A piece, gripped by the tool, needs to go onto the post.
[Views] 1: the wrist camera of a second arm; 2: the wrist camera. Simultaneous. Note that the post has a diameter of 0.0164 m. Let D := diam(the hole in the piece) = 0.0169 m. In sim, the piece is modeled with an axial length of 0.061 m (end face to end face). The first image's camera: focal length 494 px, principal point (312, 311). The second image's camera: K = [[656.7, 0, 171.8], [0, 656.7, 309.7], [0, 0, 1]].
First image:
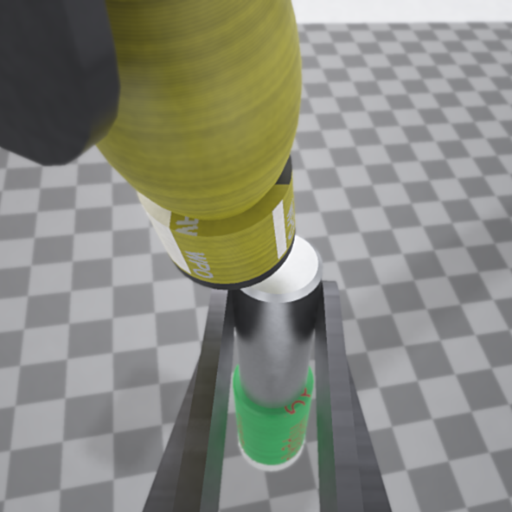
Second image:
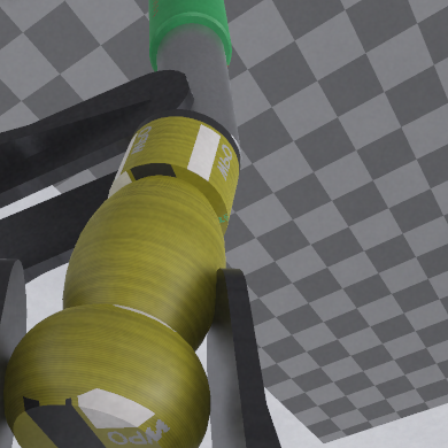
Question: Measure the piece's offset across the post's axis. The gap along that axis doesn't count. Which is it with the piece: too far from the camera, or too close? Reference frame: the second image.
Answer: Too close to the camera, 6.9 mm.
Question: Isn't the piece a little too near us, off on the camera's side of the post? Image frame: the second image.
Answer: Yes
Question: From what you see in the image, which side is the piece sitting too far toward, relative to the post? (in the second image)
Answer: The left
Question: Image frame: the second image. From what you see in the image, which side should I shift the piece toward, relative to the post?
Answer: The right
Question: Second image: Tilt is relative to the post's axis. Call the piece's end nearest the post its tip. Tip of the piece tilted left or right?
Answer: Right
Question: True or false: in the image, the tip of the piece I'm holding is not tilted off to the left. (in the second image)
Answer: True
